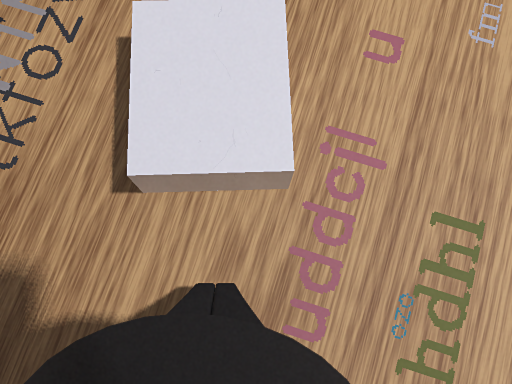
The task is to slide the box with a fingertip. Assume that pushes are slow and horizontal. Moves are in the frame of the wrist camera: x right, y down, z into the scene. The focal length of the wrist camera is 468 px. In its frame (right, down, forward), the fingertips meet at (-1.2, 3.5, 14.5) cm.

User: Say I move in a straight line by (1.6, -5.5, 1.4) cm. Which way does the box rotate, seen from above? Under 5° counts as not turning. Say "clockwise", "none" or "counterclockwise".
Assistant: counterclockwise

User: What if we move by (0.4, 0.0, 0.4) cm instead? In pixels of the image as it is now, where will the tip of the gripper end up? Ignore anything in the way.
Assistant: (231, 301)

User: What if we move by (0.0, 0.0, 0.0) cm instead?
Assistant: (216, 305)
